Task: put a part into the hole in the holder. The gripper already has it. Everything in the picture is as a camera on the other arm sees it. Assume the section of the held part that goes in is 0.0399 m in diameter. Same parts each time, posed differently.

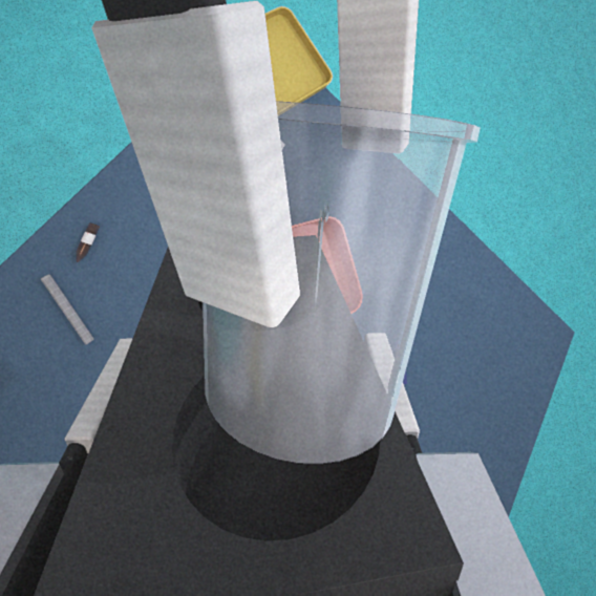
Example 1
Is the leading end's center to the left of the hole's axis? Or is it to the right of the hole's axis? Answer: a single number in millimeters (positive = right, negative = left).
5
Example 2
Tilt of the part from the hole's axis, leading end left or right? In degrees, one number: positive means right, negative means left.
-7
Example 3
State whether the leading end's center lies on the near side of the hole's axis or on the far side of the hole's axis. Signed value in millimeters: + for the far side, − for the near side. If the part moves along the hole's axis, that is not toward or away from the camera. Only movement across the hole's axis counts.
-4
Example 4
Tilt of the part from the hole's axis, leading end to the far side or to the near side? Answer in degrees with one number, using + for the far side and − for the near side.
-11
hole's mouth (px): [276, 417]
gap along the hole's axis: 16 mm

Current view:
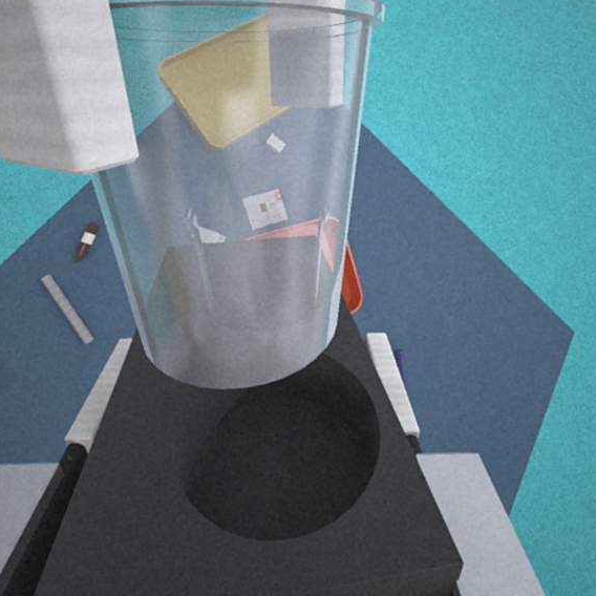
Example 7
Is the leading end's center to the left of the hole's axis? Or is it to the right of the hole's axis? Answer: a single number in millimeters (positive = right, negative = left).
-6
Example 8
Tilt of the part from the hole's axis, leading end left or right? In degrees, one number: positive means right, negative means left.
0
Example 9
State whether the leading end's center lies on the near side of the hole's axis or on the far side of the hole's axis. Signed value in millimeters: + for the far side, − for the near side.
2
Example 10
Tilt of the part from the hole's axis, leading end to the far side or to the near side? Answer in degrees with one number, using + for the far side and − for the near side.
-1
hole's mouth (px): [276, 417]
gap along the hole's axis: 31 mm

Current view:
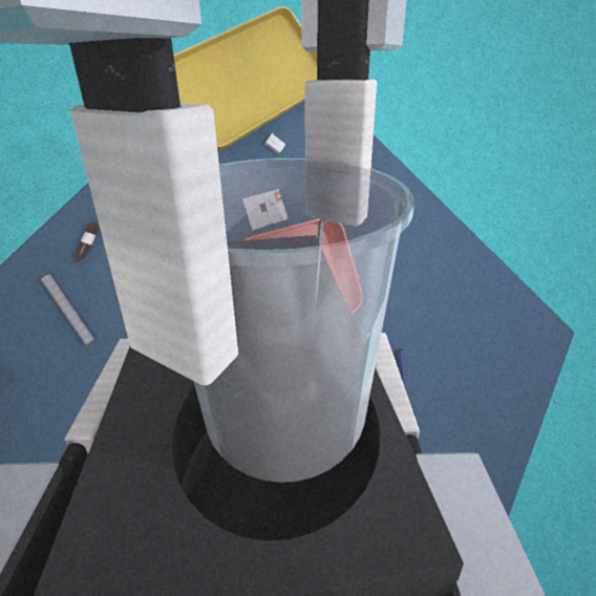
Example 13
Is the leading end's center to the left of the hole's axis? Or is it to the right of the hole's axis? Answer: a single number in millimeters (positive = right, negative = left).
2
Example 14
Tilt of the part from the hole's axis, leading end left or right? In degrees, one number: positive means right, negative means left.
0
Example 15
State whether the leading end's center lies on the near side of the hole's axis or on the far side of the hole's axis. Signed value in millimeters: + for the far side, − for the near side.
4
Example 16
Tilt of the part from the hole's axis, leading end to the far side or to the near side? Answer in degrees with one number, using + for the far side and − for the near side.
0
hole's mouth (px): [276, 417]
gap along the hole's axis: 2 mm

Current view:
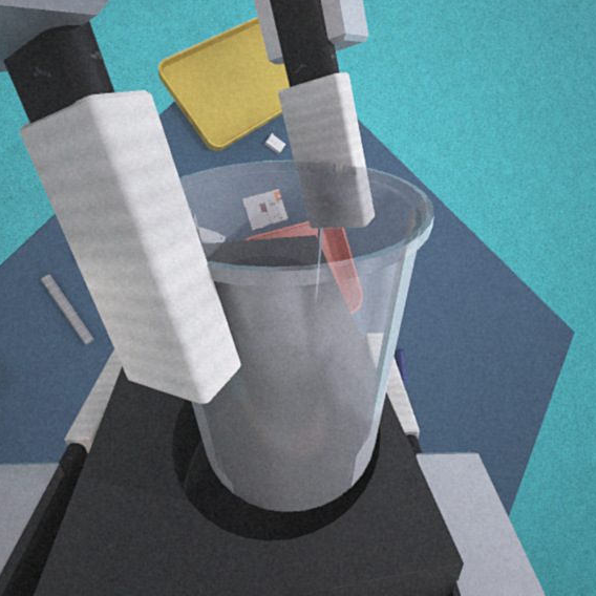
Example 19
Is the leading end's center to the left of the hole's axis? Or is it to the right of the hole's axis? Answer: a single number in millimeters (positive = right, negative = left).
3
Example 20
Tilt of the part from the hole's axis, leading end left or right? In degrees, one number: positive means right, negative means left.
0
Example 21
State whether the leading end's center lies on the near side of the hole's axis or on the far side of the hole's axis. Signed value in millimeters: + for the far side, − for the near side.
-2
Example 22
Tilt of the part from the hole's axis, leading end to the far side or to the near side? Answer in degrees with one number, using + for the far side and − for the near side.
0
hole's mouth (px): [276, 417]
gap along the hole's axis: 3 mm

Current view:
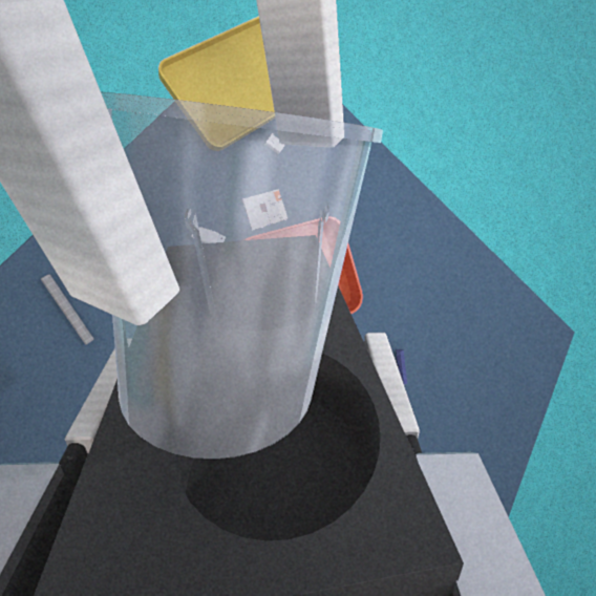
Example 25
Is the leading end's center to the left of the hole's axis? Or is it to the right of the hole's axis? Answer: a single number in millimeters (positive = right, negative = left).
-12
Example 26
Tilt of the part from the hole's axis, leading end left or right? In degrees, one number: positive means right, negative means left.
-10
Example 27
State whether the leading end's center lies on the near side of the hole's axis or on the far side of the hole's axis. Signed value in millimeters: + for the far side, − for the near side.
-1
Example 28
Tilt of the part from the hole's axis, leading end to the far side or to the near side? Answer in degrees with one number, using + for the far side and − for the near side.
-8
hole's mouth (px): [276, 417]
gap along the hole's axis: 17 mm

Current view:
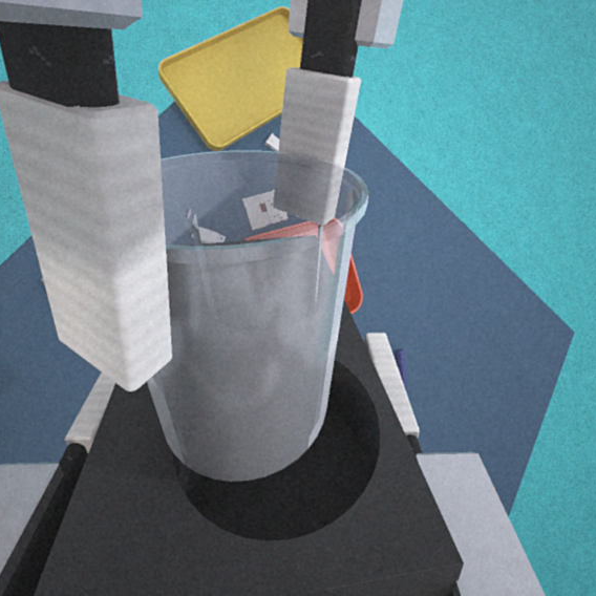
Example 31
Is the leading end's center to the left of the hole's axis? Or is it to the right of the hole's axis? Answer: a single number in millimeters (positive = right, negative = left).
-7
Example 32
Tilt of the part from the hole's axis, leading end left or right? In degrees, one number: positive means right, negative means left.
-1
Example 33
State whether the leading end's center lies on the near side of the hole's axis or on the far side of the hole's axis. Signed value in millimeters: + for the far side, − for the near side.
4
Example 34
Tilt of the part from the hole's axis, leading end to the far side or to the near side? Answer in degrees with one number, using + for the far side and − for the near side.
1
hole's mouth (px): [276, 417]
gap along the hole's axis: 4 mm

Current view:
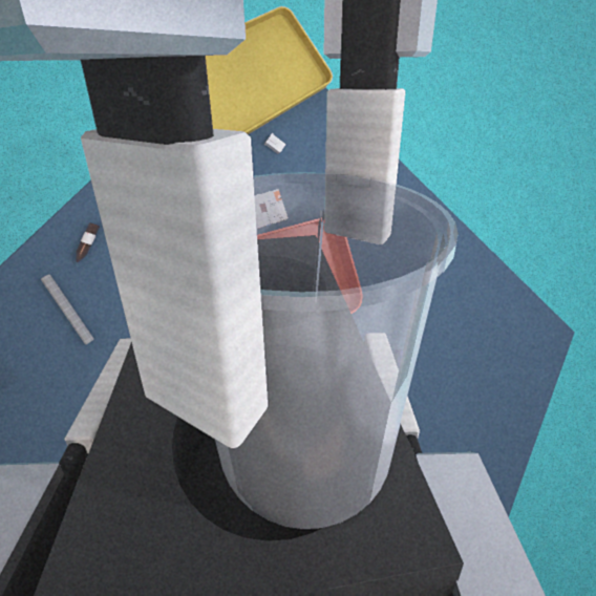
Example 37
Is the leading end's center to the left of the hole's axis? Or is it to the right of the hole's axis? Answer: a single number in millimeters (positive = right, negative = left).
7
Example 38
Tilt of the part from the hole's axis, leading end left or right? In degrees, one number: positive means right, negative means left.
0
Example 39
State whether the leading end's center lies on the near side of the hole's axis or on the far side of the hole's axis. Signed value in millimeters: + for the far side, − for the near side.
-3
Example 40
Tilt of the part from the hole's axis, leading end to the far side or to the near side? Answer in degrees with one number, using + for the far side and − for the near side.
0
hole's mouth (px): [276, 417]
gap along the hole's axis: 0 mm

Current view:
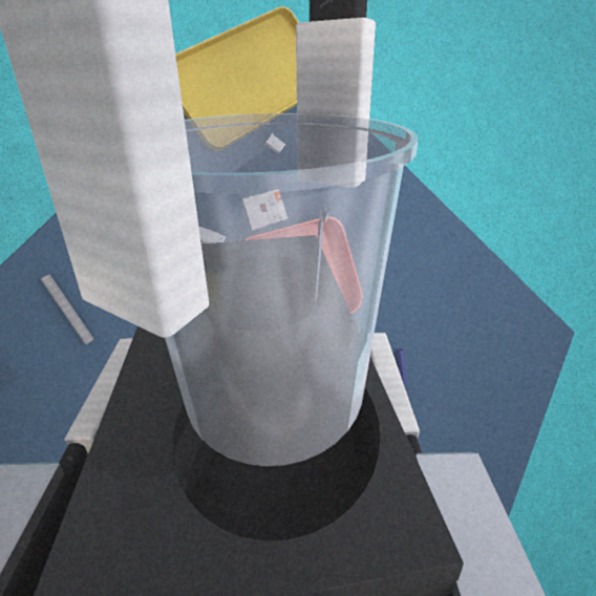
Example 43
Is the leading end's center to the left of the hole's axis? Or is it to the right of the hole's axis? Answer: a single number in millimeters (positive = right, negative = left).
0
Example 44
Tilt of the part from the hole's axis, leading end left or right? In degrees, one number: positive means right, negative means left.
0
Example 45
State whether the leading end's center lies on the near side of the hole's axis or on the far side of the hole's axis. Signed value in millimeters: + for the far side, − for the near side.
0
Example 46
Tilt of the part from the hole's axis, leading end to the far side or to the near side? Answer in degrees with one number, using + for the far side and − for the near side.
0
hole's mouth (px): [276, 417]
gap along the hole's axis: 14 mm
